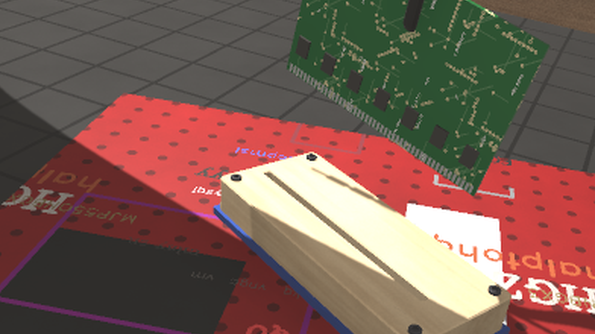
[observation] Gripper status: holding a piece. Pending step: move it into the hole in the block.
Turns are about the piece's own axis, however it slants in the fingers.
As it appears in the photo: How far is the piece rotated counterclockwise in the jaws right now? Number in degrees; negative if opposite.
+13

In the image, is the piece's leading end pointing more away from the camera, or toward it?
Away

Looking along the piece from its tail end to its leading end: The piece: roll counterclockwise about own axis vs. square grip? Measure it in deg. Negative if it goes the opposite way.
+13
